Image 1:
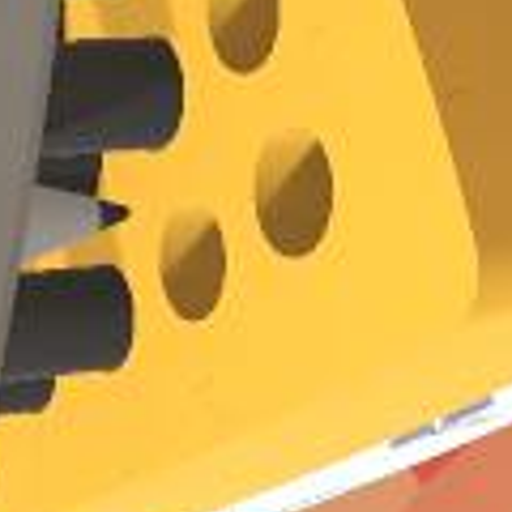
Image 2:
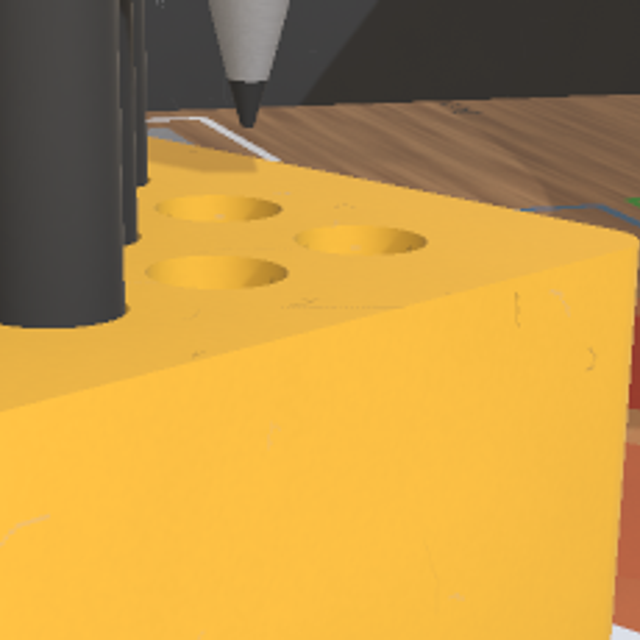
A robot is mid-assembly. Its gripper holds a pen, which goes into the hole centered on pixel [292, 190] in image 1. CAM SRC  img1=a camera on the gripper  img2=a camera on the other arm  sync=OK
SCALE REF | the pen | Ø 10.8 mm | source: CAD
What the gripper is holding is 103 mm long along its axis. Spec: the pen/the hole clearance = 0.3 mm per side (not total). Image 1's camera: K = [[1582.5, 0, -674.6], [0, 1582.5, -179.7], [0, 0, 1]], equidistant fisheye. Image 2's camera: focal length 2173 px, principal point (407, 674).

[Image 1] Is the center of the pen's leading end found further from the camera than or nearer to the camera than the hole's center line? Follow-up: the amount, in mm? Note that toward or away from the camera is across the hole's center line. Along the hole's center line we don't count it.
Further, 11.0 mm
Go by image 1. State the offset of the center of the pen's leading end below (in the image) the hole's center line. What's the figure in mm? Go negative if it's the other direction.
0.5
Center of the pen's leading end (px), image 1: (127, 212)
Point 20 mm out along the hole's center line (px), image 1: (96, 208)
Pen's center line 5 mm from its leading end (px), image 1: (79, 217)
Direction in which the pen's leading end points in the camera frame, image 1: [1.00, 0.01, 0.06]
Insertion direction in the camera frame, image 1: [1.00, 0.02, 0.05]
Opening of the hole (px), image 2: (360, 239)
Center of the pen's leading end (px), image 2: (247, 126)
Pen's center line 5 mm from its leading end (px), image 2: (247, 62)
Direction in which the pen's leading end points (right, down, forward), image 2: [-0.04, 0.91, 0.41]
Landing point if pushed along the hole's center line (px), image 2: (247, 252)
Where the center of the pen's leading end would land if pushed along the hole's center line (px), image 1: (220, 204)
